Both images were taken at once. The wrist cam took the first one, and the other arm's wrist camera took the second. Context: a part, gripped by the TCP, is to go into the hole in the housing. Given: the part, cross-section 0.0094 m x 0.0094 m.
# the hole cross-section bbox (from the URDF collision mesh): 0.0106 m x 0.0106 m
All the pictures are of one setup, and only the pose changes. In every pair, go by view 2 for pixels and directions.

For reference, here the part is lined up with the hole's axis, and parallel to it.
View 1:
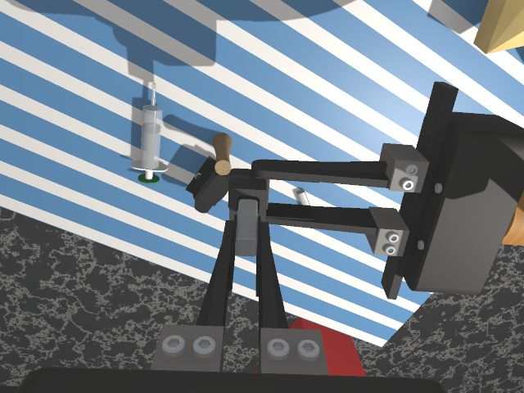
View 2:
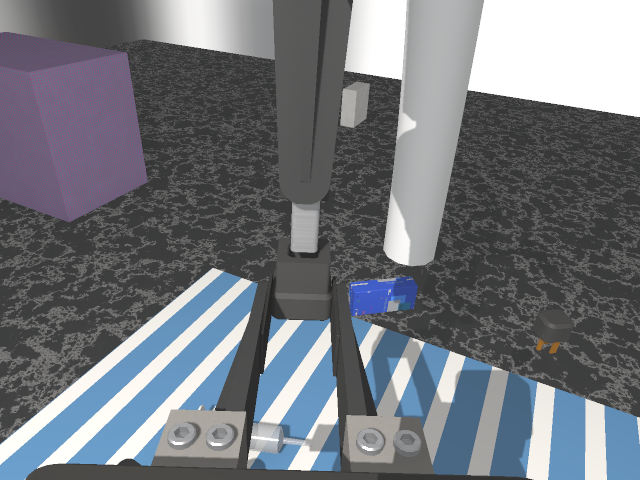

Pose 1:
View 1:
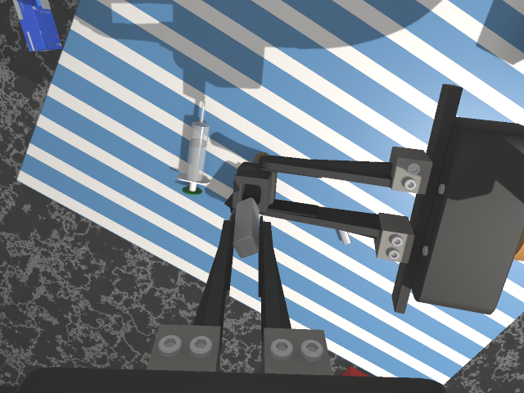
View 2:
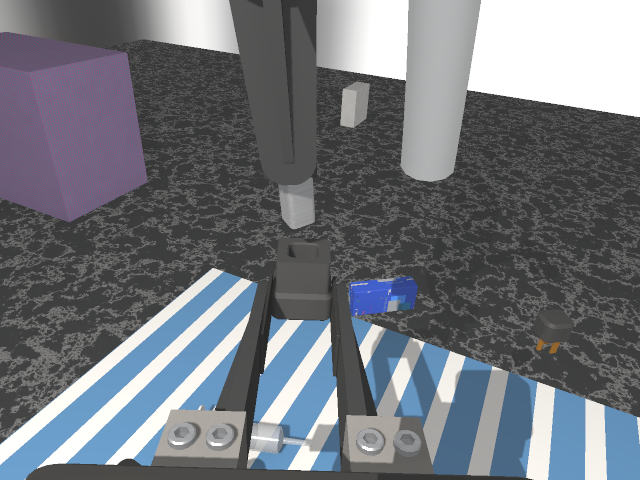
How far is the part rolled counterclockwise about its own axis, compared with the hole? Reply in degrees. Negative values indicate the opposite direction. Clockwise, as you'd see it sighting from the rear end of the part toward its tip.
27
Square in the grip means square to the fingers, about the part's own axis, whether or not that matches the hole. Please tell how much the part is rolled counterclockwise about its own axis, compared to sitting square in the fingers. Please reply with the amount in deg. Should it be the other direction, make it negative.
27
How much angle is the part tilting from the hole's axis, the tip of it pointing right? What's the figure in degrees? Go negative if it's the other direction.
6
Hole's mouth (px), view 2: [303, 250]
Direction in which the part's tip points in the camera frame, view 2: [0.04, 0.78, 0.62]

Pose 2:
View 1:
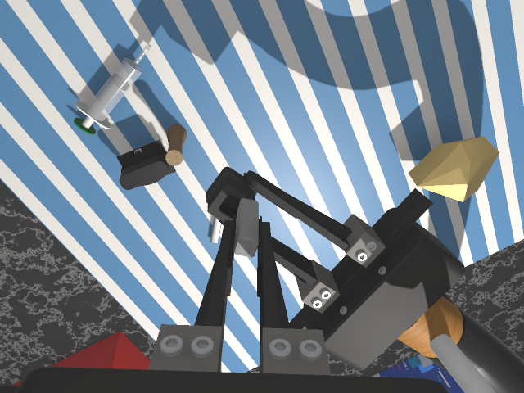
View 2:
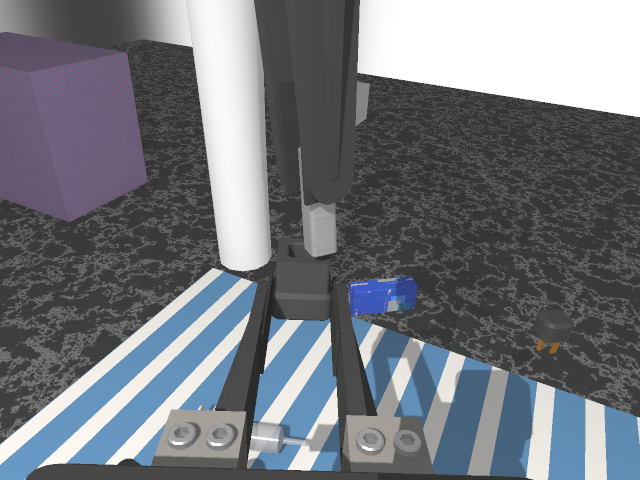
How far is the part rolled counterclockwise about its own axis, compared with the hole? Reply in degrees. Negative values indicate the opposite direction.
21
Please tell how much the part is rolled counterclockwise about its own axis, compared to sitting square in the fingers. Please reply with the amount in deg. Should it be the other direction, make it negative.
-12
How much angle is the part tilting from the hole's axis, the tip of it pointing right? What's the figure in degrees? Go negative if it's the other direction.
6
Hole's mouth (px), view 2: [303, 250]
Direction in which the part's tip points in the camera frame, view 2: [0.04, 0.90, 0.43]
